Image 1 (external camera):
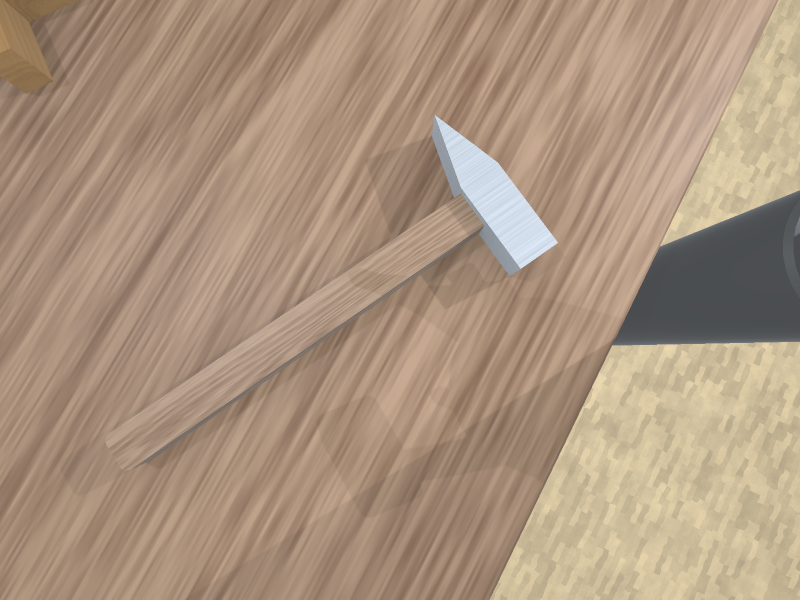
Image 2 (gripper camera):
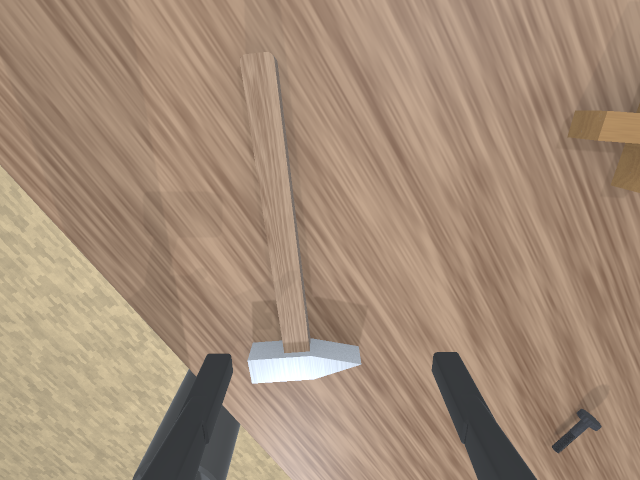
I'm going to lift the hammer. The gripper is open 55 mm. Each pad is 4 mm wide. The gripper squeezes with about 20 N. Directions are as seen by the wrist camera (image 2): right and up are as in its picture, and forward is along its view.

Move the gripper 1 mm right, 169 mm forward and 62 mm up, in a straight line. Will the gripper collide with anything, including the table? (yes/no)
yes

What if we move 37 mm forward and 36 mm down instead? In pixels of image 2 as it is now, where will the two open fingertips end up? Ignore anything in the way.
(256, 424) and (401, 424)

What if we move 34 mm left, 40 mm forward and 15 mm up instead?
(170, 288) and (311, 287)

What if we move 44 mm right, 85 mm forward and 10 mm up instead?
(358, 287) and (465, 286)
